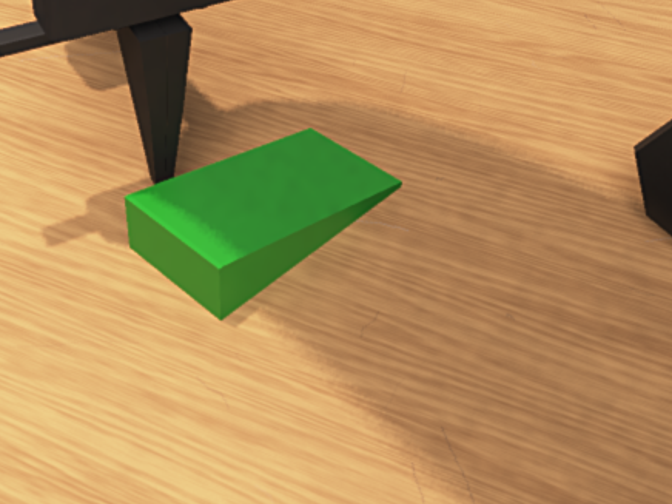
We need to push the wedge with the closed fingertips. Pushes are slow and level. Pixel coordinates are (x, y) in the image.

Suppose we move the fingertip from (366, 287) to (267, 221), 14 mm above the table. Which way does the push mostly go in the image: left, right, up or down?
left

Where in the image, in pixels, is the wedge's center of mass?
(245, 216)

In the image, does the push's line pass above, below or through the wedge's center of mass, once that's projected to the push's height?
Through it

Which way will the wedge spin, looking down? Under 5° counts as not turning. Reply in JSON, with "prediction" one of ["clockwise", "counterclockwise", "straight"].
{"prediction": "straight"}
